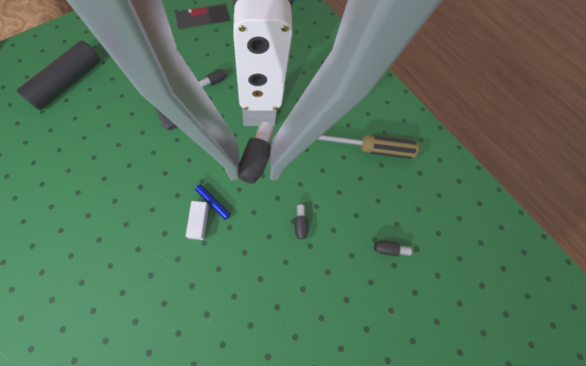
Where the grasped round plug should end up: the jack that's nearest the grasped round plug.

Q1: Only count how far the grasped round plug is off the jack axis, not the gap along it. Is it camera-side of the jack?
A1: Yes.
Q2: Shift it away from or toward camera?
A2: Away
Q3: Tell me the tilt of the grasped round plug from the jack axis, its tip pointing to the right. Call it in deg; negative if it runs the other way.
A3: 19
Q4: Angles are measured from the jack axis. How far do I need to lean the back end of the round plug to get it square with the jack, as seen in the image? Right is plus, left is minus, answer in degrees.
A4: 19°
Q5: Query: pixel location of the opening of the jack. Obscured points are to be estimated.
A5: (258, 45)
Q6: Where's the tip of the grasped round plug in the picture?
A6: (267, 124)
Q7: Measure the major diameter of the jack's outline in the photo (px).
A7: 15 px
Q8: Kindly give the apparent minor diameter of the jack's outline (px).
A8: 11 px
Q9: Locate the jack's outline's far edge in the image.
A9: (258, 51)
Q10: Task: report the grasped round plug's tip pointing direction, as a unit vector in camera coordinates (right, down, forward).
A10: [0.33, -0.89, 0.33]
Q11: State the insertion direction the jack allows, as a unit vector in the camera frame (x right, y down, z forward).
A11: [0.00, -0.94, 0.33]
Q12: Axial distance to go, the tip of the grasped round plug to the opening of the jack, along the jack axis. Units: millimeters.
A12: 59.8 mm
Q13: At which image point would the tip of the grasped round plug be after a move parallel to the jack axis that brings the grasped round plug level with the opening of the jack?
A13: (266, 43)
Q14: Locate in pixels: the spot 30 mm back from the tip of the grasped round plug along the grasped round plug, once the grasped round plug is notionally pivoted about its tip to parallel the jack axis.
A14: (268, 172)
